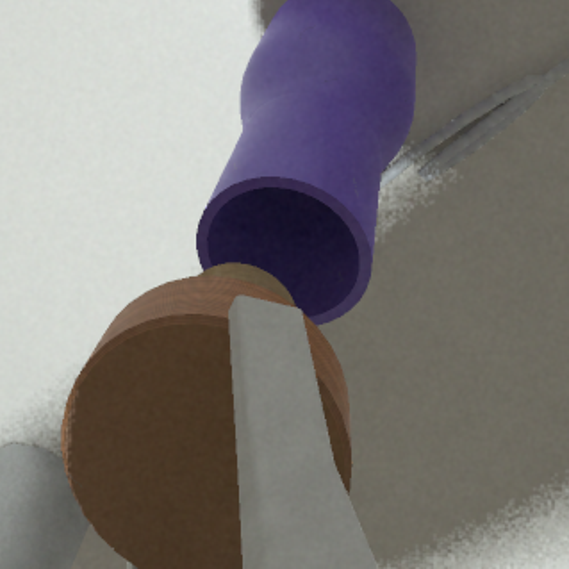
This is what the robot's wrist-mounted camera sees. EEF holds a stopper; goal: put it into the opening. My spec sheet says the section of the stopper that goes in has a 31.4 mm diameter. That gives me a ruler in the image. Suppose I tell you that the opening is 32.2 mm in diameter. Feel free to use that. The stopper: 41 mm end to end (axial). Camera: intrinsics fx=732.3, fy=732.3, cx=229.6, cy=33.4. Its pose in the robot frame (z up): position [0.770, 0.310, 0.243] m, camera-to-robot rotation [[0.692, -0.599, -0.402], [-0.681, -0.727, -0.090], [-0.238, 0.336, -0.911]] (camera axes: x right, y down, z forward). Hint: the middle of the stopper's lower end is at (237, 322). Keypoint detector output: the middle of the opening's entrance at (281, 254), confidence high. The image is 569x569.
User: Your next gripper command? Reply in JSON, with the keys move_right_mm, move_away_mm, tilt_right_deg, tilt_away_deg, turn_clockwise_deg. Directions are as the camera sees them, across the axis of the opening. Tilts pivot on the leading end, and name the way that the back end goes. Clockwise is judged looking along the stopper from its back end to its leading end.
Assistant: {"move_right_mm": 4.5, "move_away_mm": -12.1, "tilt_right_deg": -2, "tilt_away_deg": 15, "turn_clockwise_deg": 0}
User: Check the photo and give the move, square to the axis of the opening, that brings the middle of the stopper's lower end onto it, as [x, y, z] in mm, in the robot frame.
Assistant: [12.7, 2.7, 0.0]
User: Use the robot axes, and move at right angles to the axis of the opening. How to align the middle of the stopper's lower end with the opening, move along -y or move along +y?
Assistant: +y
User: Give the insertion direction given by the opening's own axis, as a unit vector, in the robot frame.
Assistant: [0.00, 0.00, -1.00]
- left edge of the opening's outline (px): (209, 229)
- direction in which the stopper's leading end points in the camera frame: [0.14, -0.10, 0.99]
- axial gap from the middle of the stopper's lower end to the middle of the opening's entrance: 0.97 cm
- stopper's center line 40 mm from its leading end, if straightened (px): (177, 504)
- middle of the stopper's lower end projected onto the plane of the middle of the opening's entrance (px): (247, 291)
